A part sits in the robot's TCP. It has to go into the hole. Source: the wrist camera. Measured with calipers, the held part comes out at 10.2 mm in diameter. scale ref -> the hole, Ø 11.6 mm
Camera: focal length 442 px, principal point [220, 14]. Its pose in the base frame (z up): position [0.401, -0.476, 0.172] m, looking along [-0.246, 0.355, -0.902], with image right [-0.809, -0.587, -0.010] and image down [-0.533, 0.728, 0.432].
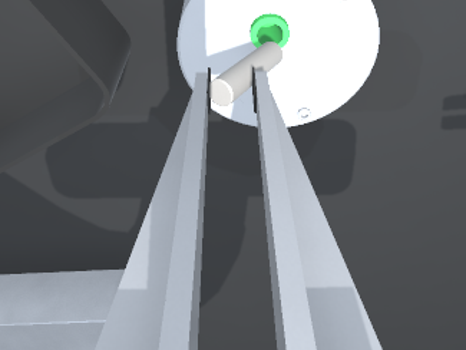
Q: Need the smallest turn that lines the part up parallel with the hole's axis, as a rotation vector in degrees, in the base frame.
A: [13, -29, 0]
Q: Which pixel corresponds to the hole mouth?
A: [270, 35]
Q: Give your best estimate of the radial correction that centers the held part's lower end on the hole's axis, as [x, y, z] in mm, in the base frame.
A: [1.5, -1.9, 0.0]
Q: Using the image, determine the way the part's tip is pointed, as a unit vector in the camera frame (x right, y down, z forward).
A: [0.52, -0.26, 0.81]
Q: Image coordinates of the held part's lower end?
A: [272, 52]
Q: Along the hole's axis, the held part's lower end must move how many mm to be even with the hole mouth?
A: 10.7 mm
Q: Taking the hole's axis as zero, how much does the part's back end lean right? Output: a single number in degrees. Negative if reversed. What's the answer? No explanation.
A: -29
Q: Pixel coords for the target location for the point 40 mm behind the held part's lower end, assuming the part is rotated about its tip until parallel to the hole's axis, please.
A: [283, 113]
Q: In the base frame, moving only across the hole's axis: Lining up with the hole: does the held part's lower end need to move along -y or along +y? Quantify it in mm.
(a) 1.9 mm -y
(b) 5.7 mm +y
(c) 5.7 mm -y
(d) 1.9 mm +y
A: a
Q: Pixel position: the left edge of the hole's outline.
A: [257, 37]
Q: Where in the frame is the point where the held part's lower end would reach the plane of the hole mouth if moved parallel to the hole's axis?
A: [270, 40]
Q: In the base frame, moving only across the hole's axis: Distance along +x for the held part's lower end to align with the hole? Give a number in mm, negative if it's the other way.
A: 1.5
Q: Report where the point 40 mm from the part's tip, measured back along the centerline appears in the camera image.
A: [222, 91]
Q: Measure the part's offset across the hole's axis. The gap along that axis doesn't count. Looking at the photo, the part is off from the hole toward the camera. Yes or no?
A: No
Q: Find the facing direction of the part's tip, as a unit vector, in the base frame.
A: [-0.48, -0.21, -0.85]
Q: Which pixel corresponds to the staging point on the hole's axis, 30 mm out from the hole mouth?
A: [277, 73]
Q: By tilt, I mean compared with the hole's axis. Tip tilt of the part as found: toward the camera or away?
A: As found, the tip is tilted 15° away from the camera.
